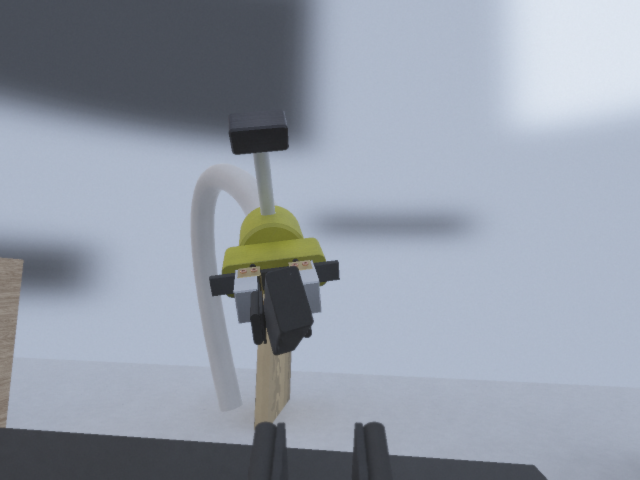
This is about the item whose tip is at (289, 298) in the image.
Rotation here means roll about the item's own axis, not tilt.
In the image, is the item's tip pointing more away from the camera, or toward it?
toward
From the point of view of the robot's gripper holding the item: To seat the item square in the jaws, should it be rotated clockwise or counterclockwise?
counterclockwise
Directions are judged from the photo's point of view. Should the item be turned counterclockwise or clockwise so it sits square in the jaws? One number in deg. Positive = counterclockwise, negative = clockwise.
-8
